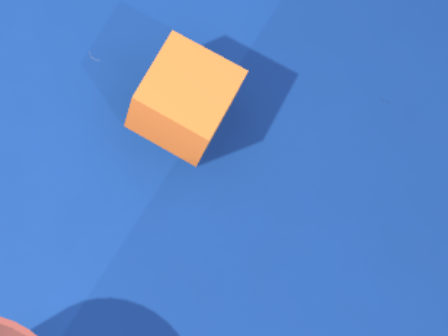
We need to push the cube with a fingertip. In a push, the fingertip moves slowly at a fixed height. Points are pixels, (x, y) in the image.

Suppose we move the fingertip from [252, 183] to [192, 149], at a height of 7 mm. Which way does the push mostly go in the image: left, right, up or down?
left

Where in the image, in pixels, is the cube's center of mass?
[184, 99]

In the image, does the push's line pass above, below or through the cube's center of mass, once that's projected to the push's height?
Below it

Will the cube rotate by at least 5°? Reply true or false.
true
